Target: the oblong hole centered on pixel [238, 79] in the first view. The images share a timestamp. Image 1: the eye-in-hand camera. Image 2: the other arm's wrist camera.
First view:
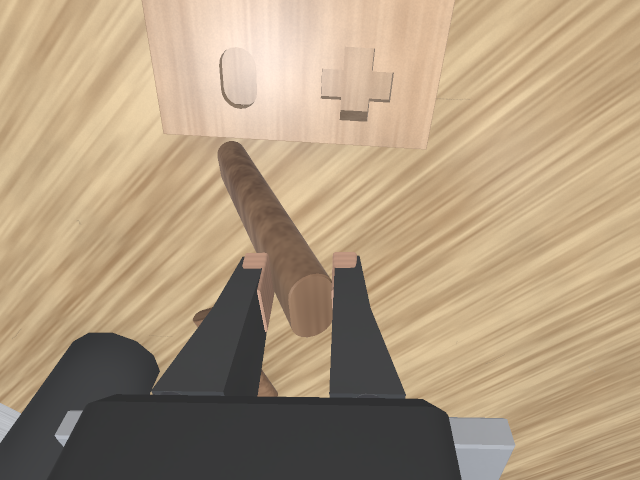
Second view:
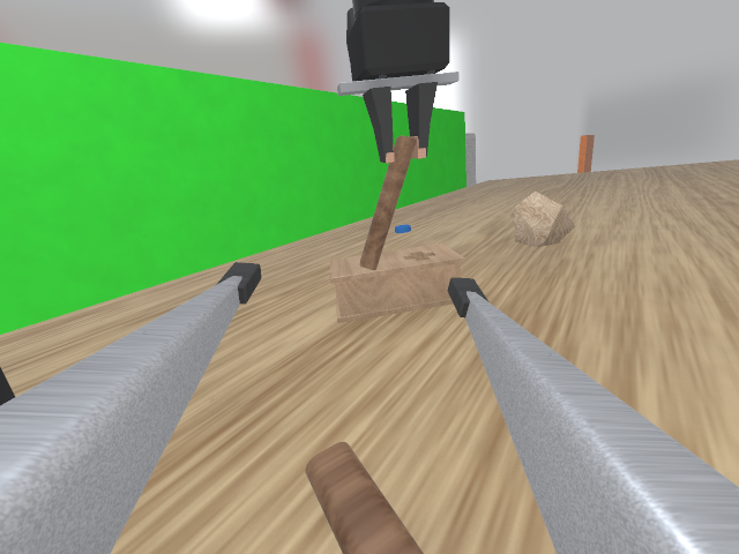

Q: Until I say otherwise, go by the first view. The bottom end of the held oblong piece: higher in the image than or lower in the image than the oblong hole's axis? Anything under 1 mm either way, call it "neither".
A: lower
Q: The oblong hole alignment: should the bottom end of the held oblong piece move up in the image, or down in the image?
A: up
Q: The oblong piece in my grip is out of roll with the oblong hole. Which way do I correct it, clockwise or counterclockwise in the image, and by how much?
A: Clockwise, by 5°.
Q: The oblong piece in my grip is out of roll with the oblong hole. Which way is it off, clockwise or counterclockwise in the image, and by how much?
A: Counterclockwise, by 5°.
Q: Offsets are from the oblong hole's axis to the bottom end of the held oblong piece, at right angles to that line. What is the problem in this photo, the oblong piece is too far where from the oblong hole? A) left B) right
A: A
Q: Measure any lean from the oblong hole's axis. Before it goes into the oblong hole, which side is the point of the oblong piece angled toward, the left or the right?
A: It's angled toward the left.
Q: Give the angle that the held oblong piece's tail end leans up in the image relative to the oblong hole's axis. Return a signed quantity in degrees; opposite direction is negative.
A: 0
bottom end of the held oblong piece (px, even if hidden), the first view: x=233, y=164
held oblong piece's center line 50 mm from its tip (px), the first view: x=260, y=213
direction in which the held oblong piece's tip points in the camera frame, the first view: [-0.37, -0.51, 0.78]
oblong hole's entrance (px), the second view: x=367, y=263
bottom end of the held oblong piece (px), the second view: x=367, y=265
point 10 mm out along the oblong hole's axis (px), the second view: x=366, y=254
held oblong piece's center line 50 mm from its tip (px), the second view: x=385, y=209
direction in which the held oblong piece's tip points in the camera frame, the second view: [-0.29, 0.92, 0.26]
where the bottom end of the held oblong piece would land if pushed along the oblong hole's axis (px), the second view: x=369, y=275
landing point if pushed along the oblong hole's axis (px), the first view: x=237, y=156
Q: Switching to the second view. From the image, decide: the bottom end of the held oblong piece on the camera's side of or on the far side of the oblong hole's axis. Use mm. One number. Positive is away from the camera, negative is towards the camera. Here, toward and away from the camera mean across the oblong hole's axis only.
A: -36.5
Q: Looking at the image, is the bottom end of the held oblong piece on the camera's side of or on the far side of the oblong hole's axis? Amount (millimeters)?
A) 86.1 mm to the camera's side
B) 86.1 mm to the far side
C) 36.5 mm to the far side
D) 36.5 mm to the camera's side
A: D
